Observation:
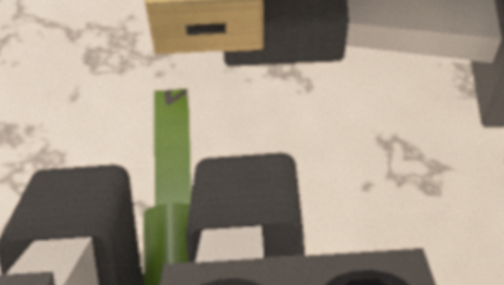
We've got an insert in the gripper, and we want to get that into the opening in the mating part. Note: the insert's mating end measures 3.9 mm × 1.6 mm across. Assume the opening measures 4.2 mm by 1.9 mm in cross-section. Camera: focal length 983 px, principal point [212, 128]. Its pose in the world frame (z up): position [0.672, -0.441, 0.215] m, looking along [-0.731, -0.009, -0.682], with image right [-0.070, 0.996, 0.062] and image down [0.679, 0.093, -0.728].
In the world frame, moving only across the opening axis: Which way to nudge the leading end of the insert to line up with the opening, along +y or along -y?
+y

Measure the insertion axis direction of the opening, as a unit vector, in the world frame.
[-0.94, -0.12, 0.33]

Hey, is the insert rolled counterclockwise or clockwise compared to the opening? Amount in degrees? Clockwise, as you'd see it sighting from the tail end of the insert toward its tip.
Counterclockwise, 2.5°

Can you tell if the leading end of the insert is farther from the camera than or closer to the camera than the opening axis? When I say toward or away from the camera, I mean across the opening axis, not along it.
Farther

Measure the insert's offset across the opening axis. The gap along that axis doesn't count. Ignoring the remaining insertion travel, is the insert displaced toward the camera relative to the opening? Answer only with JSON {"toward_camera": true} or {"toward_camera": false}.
{"toward_camera": false}

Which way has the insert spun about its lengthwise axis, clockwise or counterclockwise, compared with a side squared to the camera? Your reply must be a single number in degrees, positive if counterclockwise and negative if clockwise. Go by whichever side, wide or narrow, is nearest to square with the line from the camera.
7.0

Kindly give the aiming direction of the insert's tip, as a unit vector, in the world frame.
[-0.94, -0.12, 0.33]
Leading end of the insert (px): [171, 92]
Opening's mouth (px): [206, 29]
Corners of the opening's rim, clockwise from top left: [186, 25], [224, 23], [225, 32], [187, 34]
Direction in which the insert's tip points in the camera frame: [-0.03, -0.89, 0.46]
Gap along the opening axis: 4.2 mm
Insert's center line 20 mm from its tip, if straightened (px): [174, 257]
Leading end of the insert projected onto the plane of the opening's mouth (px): [171, 61]
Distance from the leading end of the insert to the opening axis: 7.8 mm
